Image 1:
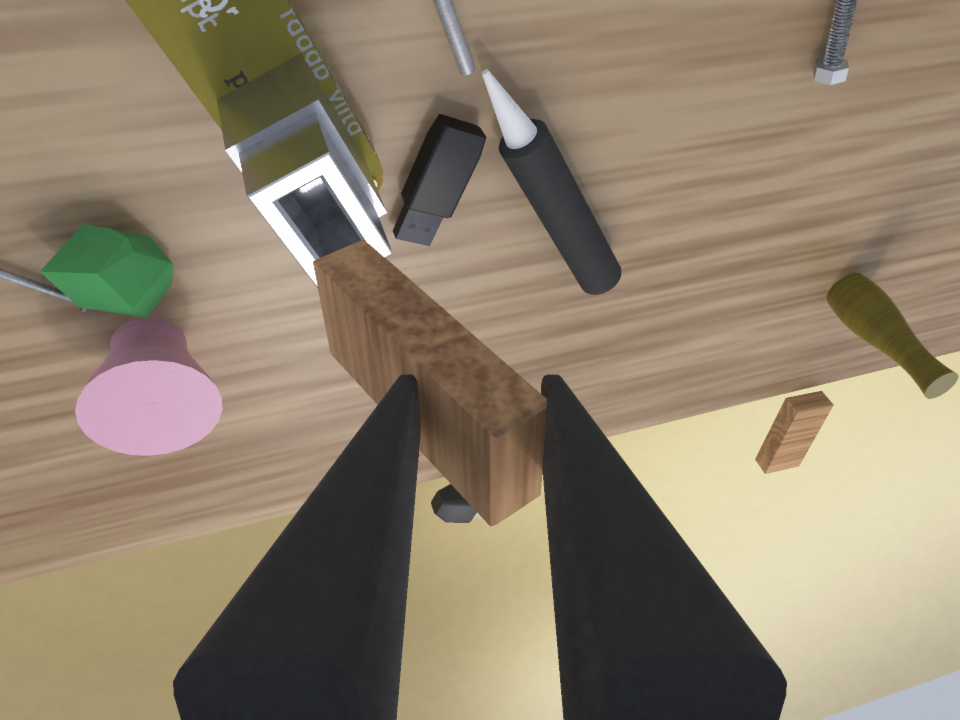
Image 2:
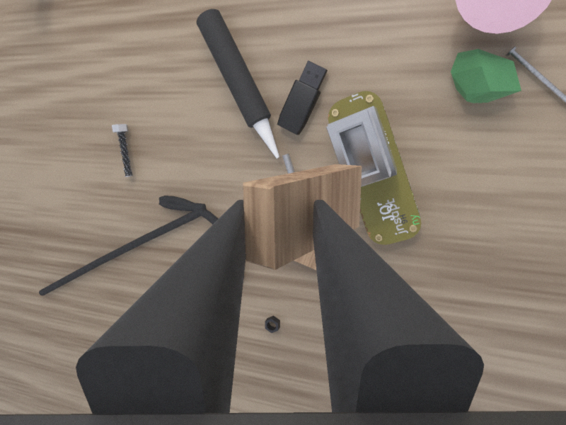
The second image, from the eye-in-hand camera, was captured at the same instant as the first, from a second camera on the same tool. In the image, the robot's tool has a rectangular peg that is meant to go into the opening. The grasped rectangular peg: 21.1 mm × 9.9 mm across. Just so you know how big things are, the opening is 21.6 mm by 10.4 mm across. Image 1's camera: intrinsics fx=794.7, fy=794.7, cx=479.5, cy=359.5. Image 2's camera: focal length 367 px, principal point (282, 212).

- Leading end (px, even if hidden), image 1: (344, 296)
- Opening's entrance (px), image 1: (324, 227)
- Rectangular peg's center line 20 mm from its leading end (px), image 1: (408, 358)
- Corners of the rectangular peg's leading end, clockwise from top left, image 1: (314, 261), (359, 241), (371, 328), (331, 348)
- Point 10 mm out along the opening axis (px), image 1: (332, 253)
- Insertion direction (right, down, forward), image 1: [-0.30, -0.67, 0.67]
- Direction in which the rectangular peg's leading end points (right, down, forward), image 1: [-0.61, -0.55, 0.57]
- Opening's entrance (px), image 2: (357, 151)
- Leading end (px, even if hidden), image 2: (348, 194)
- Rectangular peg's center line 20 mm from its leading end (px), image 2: (318, 205)
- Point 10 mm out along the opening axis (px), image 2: (355, 153)
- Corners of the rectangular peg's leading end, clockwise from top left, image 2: (338, 165), (360, 167), (358, 224), (336, 220)
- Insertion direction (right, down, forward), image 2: [0.29, -0.22, 0.93]
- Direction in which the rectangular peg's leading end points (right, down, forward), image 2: [0.60, -0.20, 0.77]
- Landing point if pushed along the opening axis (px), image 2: (359, 179)
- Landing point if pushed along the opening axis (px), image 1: (309, 180)
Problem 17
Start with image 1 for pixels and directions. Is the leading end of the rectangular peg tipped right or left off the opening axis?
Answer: Left
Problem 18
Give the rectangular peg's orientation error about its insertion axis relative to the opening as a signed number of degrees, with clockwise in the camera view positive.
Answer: 21°
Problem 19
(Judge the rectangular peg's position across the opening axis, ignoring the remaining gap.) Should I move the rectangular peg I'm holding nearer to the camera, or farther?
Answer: I should move it farther.
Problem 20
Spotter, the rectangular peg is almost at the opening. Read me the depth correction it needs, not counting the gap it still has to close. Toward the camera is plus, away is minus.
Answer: -12.4 mm
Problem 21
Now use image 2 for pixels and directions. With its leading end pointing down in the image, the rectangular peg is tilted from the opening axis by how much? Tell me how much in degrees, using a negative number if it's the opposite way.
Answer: -1
